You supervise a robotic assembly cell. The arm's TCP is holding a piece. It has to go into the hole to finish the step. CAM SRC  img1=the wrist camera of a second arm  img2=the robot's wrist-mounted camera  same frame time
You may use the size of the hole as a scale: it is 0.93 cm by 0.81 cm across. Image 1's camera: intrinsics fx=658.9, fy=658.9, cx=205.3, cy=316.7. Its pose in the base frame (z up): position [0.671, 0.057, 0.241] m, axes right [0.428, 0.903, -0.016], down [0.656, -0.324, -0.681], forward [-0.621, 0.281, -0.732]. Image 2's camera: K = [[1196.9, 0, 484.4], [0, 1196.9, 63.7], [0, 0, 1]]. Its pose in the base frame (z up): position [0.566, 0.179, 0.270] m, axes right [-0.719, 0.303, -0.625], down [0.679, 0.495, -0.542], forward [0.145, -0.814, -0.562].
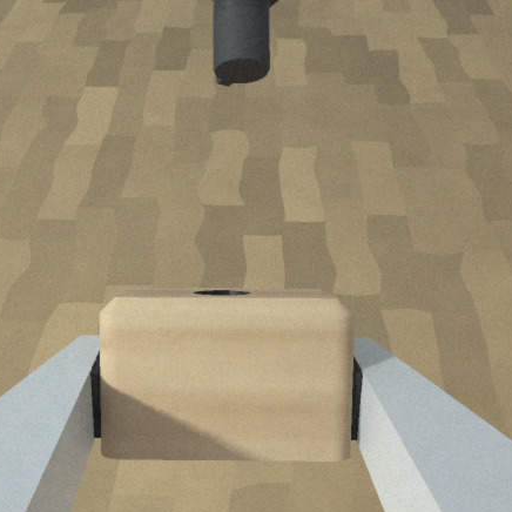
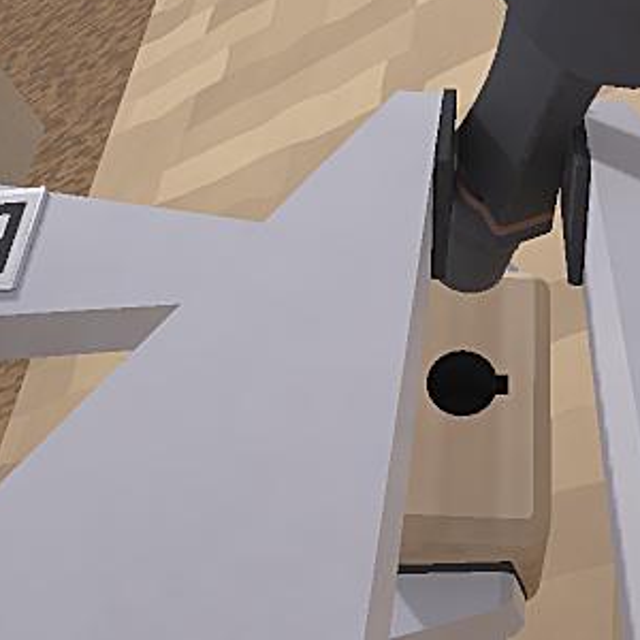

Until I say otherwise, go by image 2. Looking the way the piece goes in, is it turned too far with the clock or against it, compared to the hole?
Against it
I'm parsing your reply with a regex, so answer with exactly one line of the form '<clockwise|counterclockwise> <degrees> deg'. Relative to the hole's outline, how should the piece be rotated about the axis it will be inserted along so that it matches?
clockwise 30.5 deg
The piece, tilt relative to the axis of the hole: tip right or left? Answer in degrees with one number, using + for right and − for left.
-12.1
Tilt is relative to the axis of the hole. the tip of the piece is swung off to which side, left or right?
left
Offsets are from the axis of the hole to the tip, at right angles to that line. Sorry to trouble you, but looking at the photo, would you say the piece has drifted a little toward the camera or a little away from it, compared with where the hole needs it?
toward
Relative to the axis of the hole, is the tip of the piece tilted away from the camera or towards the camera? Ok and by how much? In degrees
0.2° towards
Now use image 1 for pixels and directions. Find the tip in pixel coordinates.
(241,71)
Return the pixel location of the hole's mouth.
(221,292)
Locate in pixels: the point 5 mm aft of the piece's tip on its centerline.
(241,36)
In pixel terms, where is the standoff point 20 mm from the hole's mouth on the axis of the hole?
(222,146)
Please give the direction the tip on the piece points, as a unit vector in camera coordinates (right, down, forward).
[0.00, 1.00, -0.09]
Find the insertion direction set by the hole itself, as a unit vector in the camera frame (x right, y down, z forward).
[-0.01, 0.99, 0.12]
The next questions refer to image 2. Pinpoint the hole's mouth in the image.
(462,382)
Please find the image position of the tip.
(465,258)
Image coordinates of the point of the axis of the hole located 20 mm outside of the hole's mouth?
(464,291)
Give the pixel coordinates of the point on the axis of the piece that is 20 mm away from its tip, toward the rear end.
(520,128)
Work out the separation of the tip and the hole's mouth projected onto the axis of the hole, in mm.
30
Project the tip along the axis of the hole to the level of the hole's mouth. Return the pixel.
(461,402)
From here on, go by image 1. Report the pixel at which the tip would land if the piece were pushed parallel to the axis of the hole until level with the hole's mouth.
(238,292)
